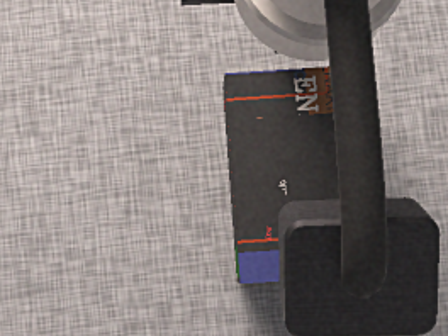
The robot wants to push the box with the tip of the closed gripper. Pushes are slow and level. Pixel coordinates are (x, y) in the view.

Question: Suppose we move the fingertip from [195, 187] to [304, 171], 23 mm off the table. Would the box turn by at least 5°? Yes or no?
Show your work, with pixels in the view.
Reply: In the view, it goes mostly right.
The center of mass is at [298, 175].
The push's line passes through the center of mass.
Pushing right, through the center of mass, slides it with almost no turn.
Answer: No
